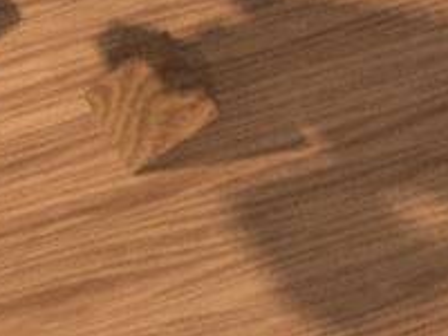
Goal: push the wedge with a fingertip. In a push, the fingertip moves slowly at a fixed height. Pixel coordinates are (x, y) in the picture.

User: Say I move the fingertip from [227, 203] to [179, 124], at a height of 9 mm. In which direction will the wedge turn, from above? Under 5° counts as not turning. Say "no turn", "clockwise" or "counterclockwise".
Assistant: no turn
